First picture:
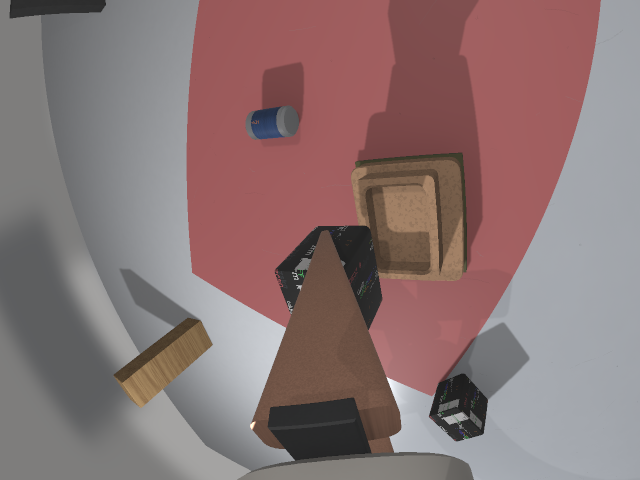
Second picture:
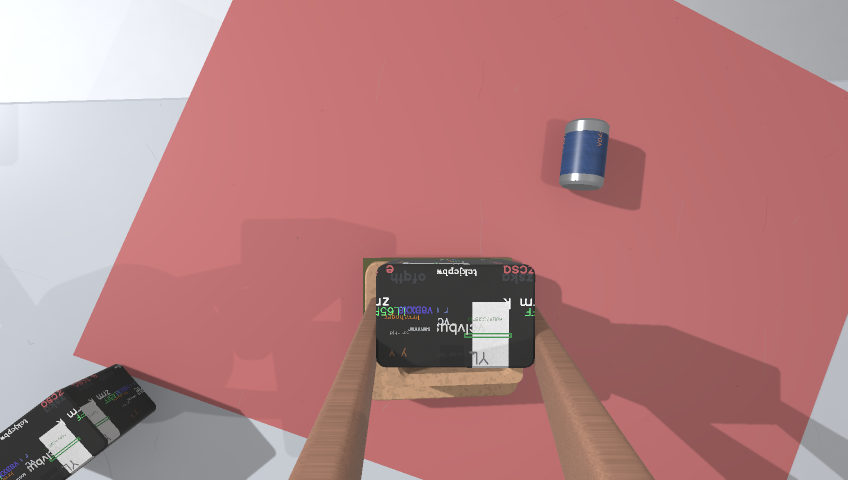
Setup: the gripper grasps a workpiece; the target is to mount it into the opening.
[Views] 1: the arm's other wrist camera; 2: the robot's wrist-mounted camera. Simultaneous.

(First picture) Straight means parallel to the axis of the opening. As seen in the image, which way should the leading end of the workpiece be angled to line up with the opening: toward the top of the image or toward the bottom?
bottom
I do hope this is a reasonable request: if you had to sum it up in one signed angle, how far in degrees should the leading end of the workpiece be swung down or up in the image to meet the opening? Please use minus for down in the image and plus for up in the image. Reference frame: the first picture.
-7°
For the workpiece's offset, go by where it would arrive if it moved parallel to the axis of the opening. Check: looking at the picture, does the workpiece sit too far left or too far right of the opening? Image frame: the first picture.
Too far left
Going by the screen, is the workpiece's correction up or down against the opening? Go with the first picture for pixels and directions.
The correction is up on the screen.
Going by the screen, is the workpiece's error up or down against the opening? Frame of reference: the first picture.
The error is down on the screen.
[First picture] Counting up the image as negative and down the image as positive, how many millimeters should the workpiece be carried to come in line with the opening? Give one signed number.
-15.9 mm
